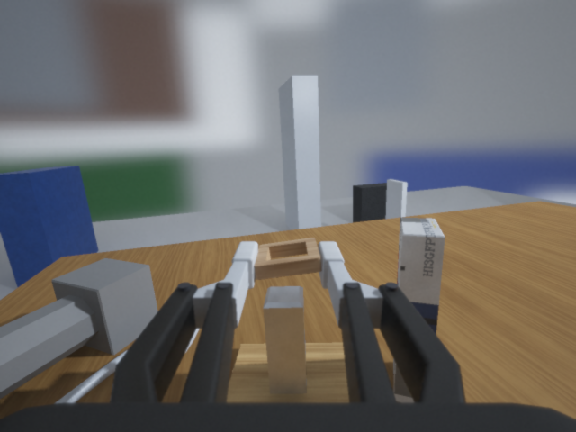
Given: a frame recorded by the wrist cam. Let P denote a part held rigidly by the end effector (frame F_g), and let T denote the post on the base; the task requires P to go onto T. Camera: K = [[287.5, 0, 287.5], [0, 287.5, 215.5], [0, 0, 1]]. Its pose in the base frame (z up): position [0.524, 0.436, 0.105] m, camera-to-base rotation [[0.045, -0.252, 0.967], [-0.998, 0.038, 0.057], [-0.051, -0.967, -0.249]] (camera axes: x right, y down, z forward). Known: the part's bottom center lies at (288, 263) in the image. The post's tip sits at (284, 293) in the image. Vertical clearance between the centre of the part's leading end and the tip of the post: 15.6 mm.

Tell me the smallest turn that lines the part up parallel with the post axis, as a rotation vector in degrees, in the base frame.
[5, -1, 0]

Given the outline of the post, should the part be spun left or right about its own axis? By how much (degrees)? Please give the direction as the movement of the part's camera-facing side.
3 degrees left

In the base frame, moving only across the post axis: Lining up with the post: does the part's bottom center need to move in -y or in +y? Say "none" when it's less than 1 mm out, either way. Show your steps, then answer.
Move right ≈ -3.6 mm, along [0.08, -1.00, 0.00]
Move away from the camera ≈ -4.9 mm, along [1.00, 0.08, 0.00]
y: -3.6 × -1.0 + -4.9 × 0.08 = 3.2 mm
So: +y

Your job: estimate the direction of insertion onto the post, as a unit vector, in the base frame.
[0.00, 0.00, -1.00]

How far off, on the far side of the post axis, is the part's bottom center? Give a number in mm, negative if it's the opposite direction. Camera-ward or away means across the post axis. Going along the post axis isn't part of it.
4.9

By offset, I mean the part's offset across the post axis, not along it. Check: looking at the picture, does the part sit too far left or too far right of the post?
Too far right

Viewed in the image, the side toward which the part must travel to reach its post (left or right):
Left

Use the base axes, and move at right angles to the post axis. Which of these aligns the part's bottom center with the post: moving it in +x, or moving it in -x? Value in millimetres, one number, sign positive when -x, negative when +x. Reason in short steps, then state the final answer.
Move right ≈ -3.6 mm, along [0.08, -1.00, 0.00]
Move away from the camera ≈ -4.9 mm, along [1.00, 0.08, 0.00]
x: -3.6 × 0.08 + -4.9 × 1.0 = -5.2 mm
So: 5.2

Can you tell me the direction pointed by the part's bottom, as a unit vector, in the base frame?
[-0.02, -0.09, -1.00]

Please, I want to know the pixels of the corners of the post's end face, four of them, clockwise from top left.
(270, 286), (299, 286), (299, 301), (267, 302)

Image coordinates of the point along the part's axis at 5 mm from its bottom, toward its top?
(287, 254)

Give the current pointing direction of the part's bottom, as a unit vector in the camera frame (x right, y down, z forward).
[0.14, 0.96, 0.22]

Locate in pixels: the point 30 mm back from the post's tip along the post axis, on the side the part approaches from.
(280, 241)

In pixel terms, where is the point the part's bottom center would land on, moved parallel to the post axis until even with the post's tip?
(290, 289)

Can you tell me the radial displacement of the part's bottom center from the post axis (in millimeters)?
6.1

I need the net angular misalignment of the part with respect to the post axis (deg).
5
